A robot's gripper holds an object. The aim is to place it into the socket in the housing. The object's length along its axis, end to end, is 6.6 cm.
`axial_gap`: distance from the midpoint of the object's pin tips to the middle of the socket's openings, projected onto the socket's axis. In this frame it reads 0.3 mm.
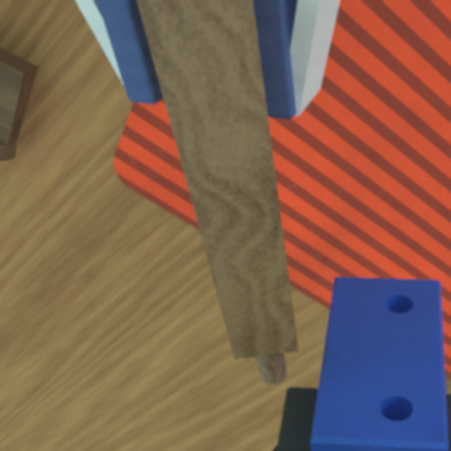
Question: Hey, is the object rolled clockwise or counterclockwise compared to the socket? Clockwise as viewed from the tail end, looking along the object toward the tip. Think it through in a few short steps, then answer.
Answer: Across its tip, its midline runs from x=256, y=326 to x=280, y=323
Matched to the socket, that would run from x=256, y=324 to x=280, y=325
So it's rolled about 13° counterclockwise
=> Counterclockwise
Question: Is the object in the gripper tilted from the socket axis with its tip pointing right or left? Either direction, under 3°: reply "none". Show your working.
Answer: Tip at x=268, y=325
50 mm back along its center line: x=219, y=58
If it were straight, that would be at x=220, y=57
The difference has a component of 0.4 px left
At about 7.01 px/mm, that's 0.4 / 7.01 = 0.1 mm
Its tail end leans asin(0.1 / 50) = 0° that way
=> none
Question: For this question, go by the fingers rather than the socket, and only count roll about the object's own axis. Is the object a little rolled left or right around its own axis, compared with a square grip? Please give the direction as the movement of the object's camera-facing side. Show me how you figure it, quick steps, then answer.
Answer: Across its tip, its midline runs from x=256, y=326 to x=280, y=323
Square in the fingers, that would run from x=257, y=323 to x=280, y=327
So it's rolled about 25° right
=> Right
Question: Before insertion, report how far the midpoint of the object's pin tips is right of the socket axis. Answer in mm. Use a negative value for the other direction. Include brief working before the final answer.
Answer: Tip at x=268, y=325, socket at x=398, y=351
Gap along the axis ≈ 0.3 mm
Pushed straight in, it lands at x=268, y=326
Its miss has a component of 127.4 px left
Scale that way ≈ 4.64 px/mm
Offset = 127.4 / 4.64 = 27.5 mm
=> -27.5
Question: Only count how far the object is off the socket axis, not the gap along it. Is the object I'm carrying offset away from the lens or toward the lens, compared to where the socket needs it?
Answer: It's offset away from the lens.
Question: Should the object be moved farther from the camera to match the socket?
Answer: No
